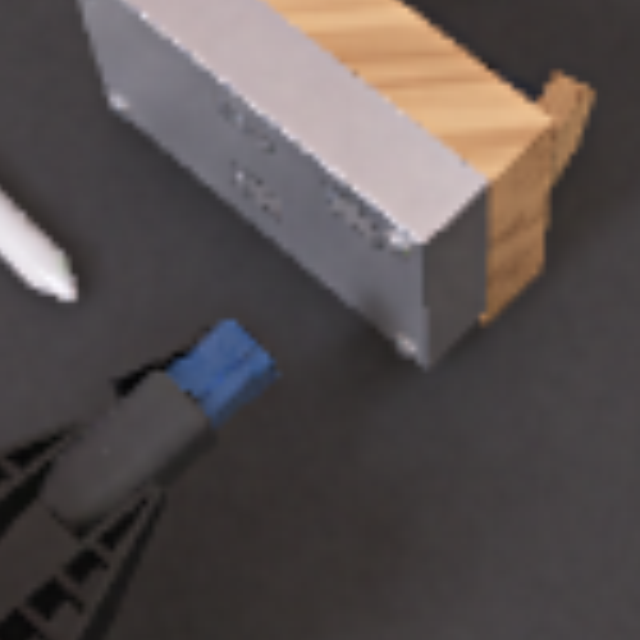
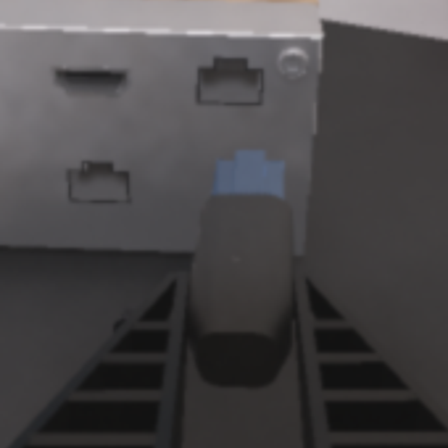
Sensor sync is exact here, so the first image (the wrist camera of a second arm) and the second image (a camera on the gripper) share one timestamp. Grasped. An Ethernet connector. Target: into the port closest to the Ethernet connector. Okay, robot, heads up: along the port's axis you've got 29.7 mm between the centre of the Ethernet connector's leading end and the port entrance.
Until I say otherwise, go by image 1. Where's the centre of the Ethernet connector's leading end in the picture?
[253, 345]
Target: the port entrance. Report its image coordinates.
[352, 215]
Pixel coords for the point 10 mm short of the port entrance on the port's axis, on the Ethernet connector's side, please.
[313, 251]
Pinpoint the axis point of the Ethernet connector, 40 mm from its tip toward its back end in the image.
[79, 503]
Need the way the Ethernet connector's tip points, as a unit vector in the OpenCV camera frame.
[0.69, -0.64, 0.34]
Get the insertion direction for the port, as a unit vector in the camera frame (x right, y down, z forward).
[0.66, -0.65, 0.38]
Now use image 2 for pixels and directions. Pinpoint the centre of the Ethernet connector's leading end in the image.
[250, 175]
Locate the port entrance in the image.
[230, 86]
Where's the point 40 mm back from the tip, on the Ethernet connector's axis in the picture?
[239, 339]
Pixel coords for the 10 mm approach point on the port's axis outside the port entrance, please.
[228, 109]
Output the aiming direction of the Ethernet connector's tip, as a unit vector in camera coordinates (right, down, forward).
[0.06, -0.56, 0.83]
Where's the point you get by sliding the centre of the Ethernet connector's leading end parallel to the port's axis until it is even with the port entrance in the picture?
[251, 97]
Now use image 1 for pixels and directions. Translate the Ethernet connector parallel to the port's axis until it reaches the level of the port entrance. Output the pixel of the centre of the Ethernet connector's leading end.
[370, 236]
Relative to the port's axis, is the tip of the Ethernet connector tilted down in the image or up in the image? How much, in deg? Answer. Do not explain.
down, 1°
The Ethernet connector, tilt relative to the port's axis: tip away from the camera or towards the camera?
towards
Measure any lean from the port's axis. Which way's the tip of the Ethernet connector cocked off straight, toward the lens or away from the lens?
Toward
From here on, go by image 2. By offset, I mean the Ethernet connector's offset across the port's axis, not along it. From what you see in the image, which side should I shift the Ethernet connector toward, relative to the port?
The left
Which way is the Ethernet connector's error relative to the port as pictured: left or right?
Right
